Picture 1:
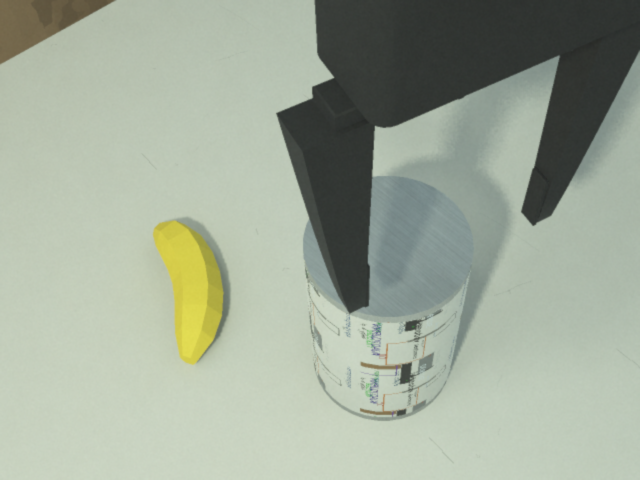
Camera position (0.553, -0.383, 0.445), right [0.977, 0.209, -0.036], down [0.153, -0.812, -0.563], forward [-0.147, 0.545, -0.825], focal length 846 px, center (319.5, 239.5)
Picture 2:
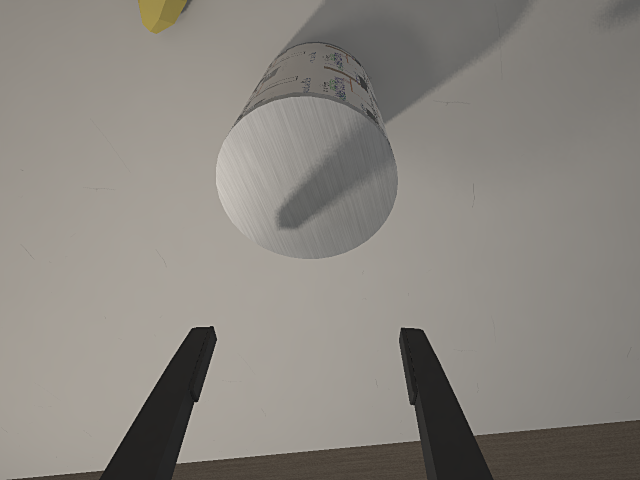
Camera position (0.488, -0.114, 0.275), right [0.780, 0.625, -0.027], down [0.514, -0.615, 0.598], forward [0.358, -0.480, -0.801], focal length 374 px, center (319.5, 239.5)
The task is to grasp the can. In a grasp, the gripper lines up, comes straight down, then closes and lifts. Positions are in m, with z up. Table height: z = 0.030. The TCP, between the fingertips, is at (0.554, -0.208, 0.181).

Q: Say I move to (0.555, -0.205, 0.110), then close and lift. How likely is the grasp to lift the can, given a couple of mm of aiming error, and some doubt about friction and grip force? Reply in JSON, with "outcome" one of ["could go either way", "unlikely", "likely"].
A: {"outcome": "unlikely"}

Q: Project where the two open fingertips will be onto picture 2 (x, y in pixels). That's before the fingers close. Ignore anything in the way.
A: (251, 225) and (384, 224)

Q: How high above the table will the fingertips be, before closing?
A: 0.080 m

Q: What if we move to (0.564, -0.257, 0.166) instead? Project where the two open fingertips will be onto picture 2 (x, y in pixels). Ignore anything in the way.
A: (191, 366) and (335, 367)

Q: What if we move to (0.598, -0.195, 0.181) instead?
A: (324, 361) and (498, 363)

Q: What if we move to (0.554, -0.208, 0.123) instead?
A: (244, 241) and (383, 241)

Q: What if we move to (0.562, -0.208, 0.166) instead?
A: (239, 311) and (406, 312)
